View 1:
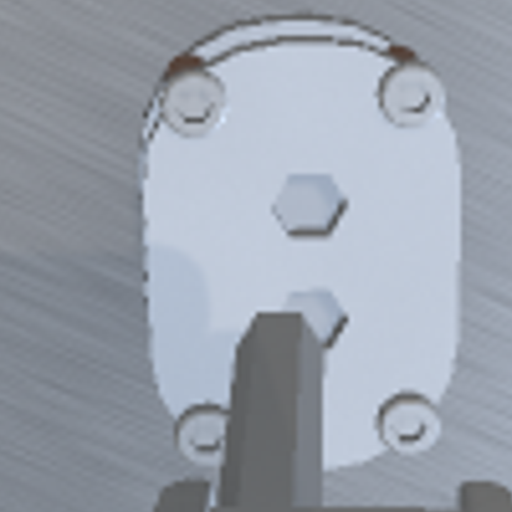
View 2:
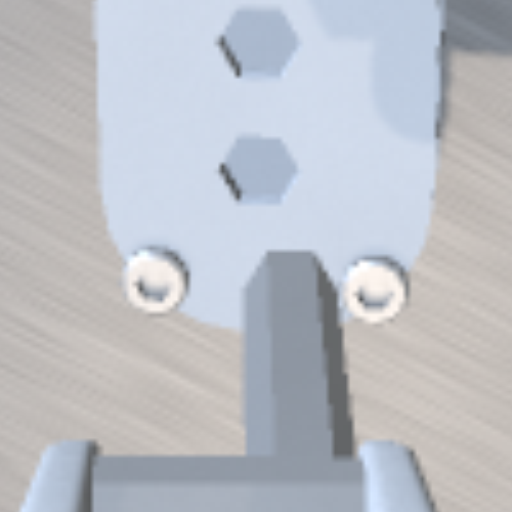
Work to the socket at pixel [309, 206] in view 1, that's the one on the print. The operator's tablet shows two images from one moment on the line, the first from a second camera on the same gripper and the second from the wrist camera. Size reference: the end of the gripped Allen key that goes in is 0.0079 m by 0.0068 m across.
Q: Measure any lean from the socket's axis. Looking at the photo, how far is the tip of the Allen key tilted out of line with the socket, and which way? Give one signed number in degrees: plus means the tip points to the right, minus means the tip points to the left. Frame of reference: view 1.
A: 7°
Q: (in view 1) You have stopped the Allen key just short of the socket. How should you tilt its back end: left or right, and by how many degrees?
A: Right, 7°
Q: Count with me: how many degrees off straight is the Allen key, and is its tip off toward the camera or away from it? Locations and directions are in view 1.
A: 2 degrees, away from the camera.
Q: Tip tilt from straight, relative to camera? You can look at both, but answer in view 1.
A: 2° away from the camera.
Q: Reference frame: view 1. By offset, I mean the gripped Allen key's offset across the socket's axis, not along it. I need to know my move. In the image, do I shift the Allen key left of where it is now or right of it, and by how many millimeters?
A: Right of it, 6.4 mm
